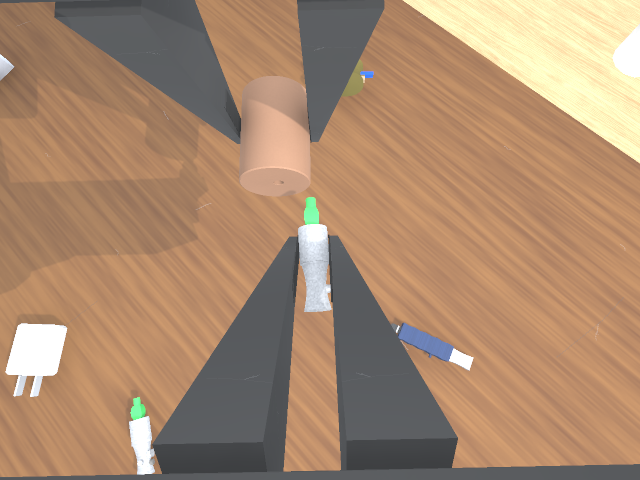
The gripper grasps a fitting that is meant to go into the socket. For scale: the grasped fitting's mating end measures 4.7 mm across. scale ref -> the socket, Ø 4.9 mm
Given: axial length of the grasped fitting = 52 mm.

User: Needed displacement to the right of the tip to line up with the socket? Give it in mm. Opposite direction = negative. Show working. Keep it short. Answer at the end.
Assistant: Tip at [310, 198], socket at [278, 182]
Gap along the axis ≈ 9.0 mm
Pushed straight in, it lands at [310, 181]
Its miss has a component of 31.6 px to the right
Scale that way ≈ 2.08 px/mm
Offset = 31.6 / 2.08 = 15.2 mm
Answer: -15.2

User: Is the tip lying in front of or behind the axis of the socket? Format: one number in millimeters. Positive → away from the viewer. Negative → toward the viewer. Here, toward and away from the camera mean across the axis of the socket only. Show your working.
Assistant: Tip at [310, 198], socket at [278, 182]
Gap along the axis ≈ 9.0 mm
Pushed straight in, it lands at [310, 181]
Its miss has a component of 1.5 px toward the viewer
Scale that way ≈ 0.86 px/mm
Offset = 1.5 / 0.86 = 1.7 mm
Answer: -1.7

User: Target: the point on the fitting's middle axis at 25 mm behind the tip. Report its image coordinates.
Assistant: [313, 249]

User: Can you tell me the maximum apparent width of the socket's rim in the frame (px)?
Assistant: 10

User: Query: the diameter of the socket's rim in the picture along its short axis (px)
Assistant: 4

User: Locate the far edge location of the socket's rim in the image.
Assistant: [278, 184]

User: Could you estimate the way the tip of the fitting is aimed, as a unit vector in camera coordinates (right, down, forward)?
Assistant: [-0.07, -0.96, 0.27]

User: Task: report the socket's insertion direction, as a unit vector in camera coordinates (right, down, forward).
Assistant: [-0.02, -0.96, 0.26]

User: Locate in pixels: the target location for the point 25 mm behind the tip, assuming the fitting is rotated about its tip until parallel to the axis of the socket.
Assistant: [311, 250]
